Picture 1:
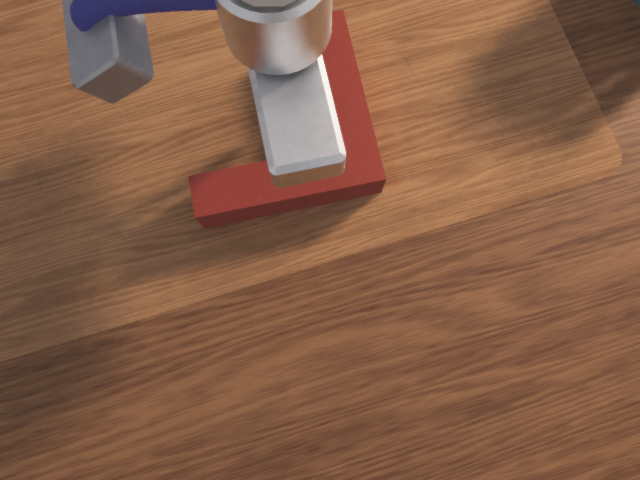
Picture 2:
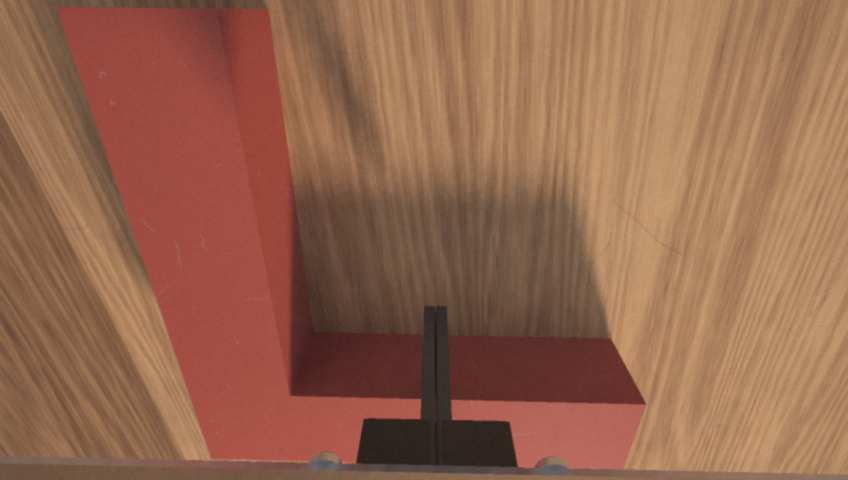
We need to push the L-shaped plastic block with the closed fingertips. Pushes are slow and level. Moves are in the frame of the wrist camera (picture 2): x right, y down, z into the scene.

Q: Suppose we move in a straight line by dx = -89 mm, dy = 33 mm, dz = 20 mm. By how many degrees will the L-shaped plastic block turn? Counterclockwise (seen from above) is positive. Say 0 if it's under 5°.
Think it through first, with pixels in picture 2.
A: The push goes from [435, 319] to [157, 410].
In picture 2, it goes mostly left.
The center of mass is at [345, 330]. Projected to the push's height, it's at [341, 346].
The push's line passes through the center of mass.
Pushing left, through the center of mass, slides it with almost no turn.
Answer: 0
